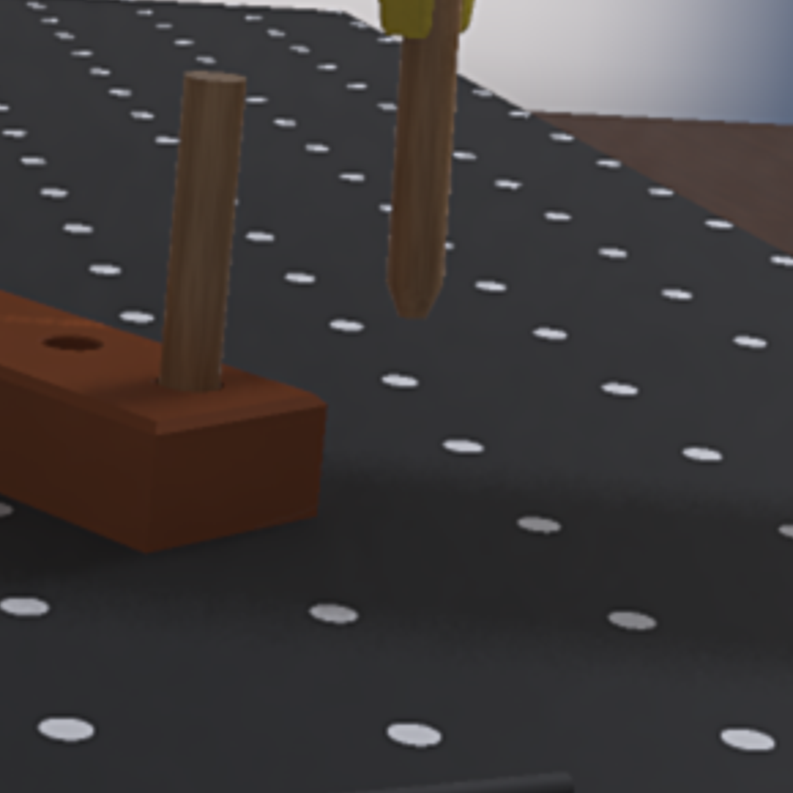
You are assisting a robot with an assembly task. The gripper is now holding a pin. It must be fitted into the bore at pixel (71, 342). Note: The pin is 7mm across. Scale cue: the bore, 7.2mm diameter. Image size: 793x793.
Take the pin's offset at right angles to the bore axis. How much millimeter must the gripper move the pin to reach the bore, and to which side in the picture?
41.0 mm to the left

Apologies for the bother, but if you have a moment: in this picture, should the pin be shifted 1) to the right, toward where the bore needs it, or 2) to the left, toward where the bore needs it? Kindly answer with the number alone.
2

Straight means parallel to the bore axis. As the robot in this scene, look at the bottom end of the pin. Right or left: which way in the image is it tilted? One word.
right

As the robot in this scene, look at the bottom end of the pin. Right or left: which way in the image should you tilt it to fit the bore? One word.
left

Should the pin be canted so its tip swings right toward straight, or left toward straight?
Left

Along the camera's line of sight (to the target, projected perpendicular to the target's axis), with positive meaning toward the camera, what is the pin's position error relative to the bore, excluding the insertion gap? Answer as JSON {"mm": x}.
{"mm": -13.6}

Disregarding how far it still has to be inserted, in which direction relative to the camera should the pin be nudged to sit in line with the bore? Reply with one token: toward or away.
toward

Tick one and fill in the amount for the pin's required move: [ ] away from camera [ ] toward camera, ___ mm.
Toward camera, 13.6 mm
